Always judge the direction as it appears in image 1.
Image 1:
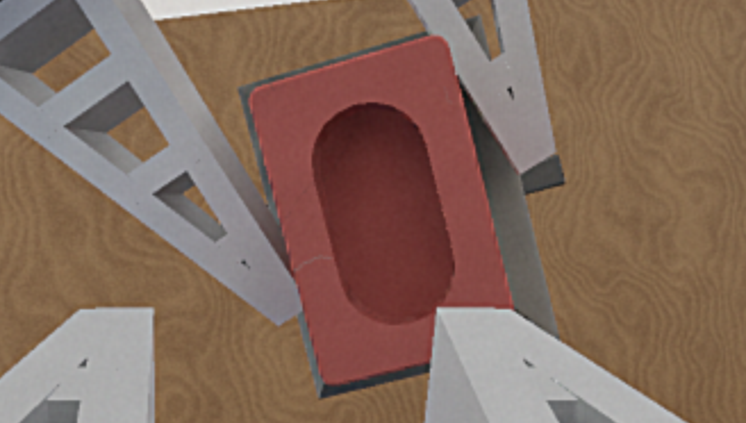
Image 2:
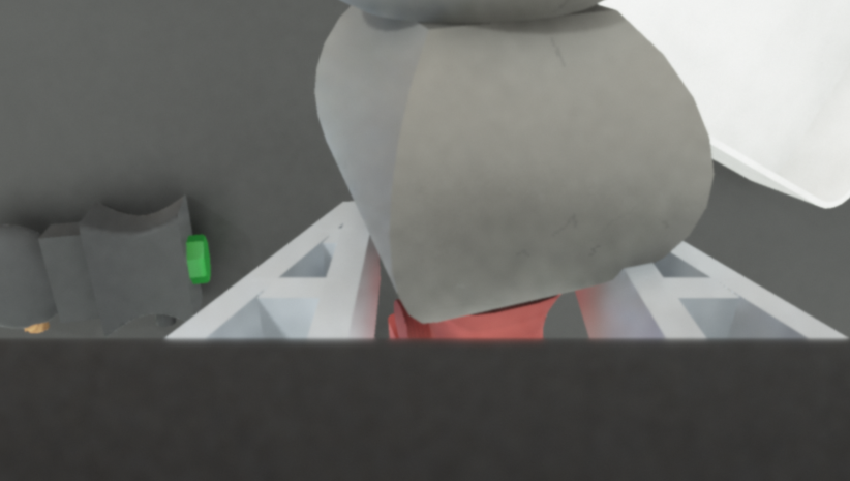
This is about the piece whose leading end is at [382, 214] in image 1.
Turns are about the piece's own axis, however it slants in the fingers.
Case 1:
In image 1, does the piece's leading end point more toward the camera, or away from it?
toward
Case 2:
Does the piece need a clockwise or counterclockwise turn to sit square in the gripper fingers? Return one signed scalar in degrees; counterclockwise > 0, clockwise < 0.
18
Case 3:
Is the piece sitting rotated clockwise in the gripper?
yes
